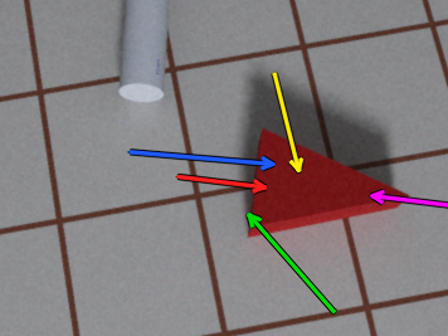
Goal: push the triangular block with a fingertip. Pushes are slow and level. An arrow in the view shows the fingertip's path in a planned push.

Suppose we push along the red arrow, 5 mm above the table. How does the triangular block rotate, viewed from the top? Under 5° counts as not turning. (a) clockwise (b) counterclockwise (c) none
c

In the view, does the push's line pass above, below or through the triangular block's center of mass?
Through it

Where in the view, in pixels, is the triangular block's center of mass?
[304, 189]

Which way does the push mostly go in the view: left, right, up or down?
right
